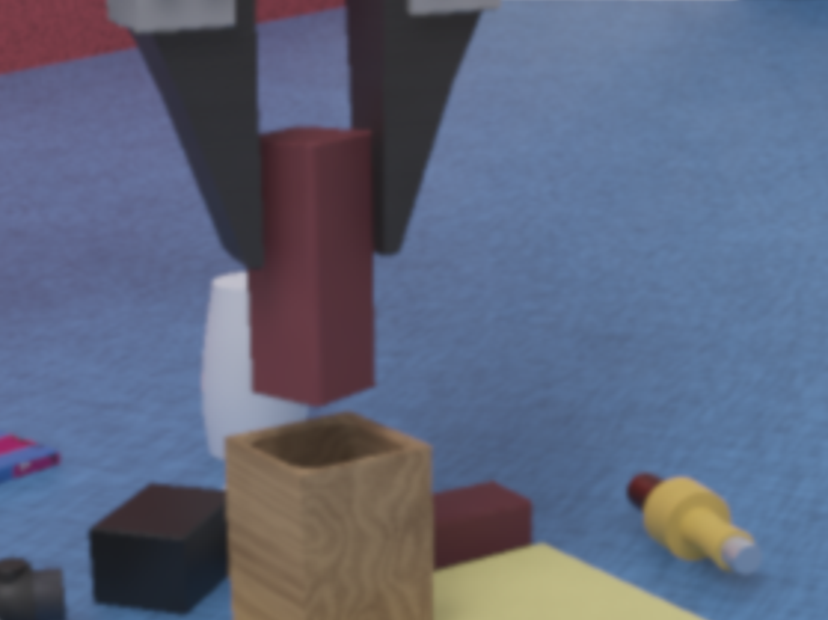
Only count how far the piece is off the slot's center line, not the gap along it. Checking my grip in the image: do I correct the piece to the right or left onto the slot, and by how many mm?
Right, 2.1 mm
